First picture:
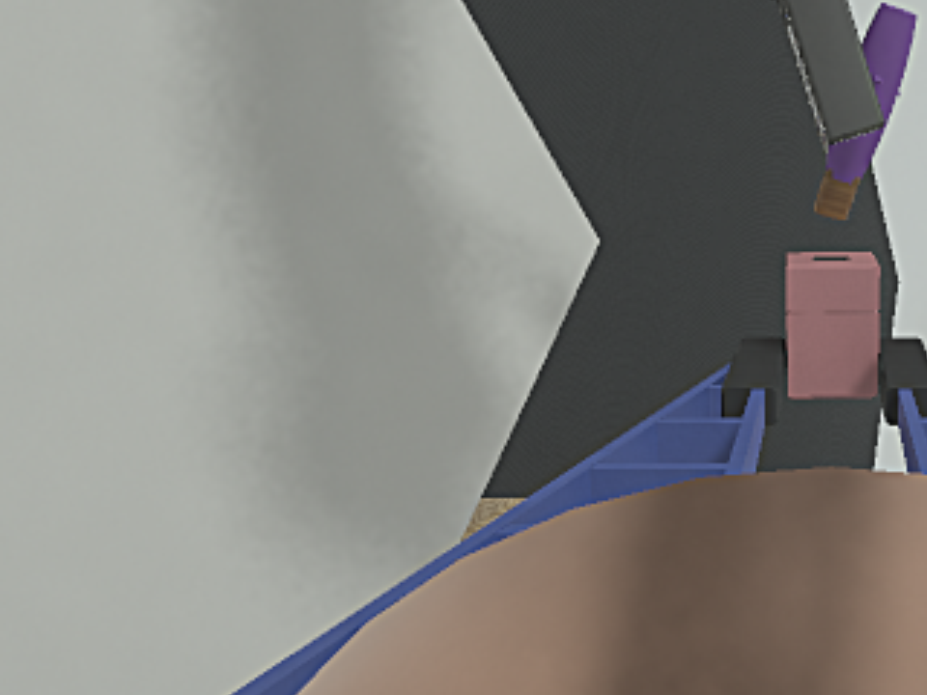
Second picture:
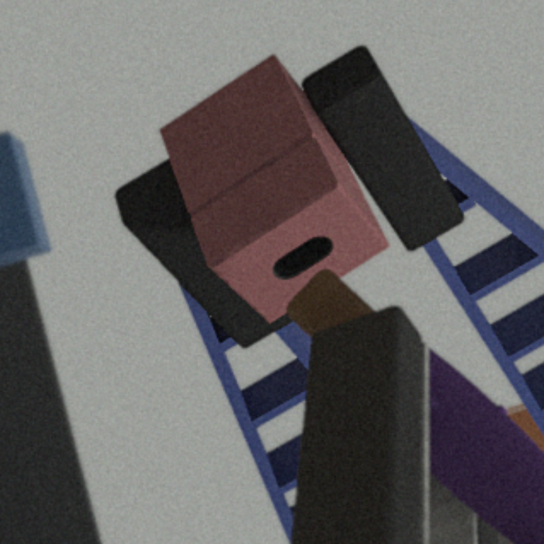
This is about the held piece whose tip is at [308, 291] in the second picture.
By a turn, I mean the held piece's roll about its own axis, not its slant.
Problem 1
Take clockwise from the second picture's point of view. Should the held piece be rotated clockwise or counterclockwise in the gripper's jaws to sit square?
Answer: clockwise

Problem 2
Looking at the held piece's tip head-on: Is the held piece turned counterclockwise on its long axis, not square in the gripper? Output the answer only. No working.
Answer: no

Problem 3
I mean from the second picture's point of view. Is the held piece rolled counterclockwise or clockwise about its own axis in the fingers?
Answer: counterclockwise
